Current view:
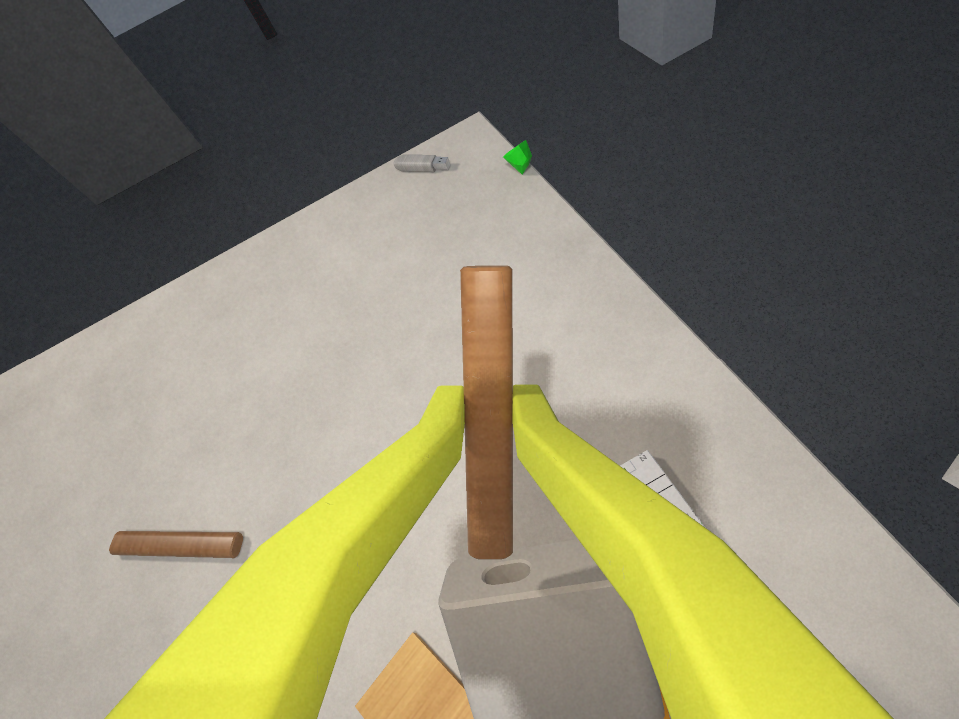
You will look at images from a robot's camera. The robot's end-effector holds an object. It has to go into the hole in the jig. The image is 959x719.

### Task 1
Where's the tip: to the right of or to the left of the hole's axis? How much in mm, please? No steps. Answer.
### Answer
3.6 mm left
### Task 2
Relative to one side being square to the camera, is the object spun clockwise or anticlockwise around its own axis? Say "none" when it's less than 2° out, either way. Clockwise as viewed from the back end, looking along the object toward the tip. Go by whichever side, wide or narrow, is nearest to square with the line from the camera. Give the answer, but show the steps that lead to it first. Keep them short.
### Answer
Across its tip, its midline runs from [470, 553] to [510, 552]
Square to the camera, that would run from [470, 553] to [510, 552]
So it's rolled about 0°
Final answer: none
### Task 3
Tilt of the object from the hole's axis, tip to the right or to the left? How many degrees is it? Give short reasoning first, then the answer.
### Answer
Tip at [490, 552]
50 mm back along its center line: [488, 401]
If it were straight, that would be at [449, 404]
The difference has a component of 38.1 px to the right
At about 3.43 px/mm, that's 38.1 / 3.43 = 11.1 mm
Its back end leans asin(11.1 / 50) = 13° that way, so its tip points to the left
Final answer: 13° left
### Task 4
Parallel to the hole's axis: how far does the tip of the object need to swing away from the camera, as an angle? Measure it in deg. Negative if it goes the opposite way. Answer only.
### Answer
-4
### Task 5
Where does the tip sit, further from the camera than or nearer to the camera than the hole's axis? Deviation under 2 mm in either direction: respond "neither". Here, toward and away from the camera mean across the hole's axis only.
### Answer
nearer
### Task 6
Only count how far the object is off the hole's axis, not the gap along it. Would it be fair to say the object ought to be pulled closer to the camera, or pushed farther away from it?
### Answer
pushed
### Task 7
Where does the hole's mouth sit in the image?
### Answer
[507, 571]
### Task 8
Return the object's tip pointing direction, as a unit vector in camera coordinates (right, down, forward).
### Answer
[0.02, 0.97, 0.25]
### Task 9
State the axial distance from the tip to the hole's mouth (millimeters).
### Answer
18.0
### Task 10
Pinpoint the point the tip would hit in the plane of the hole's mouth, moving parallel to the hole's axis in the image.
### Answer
[504, 601]
